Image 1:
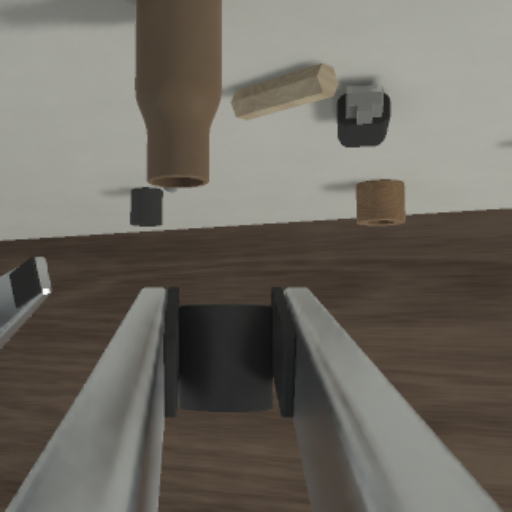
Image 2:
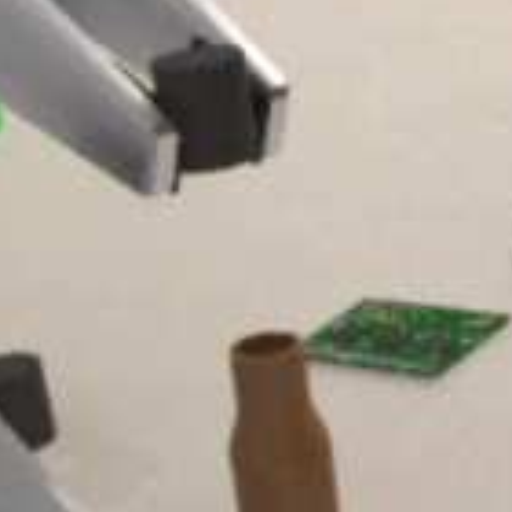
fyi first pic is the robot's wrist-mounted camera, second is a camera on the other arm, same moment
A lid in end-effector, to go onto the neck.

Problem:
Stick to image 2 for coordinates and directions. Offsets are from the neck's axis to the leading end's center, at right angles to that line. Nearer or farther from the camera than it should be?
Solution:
farther
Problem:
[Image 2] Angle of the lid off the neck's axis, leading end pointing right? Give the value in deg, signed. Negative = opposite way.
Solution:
0
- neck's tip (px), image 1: (177, 182)
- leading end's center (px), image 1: (225, 305)
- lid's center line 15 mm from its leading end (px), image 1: (225, 380)
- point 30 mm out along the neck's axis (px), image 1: (176, 307)
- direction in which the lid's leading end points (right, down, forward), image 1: [0.00, -0.99, 0.12]
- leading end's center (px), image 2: (212, 160)
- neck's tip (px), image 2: (265, 345)
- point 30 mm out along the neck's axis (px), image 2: (244, 194)
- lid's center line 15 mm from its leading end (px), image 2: (201, 84)
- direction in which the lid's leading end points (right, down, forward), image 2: [0.14, 0.85, 0.51]
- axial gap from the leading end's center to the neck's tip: 30.4 mm
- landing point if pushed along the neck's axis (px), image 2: (233, 303)
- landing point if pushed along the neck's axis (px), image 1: (225, 159)
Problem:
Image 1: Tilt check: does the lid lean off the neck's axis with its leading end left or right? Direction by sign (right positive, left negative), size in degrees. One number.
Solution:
0
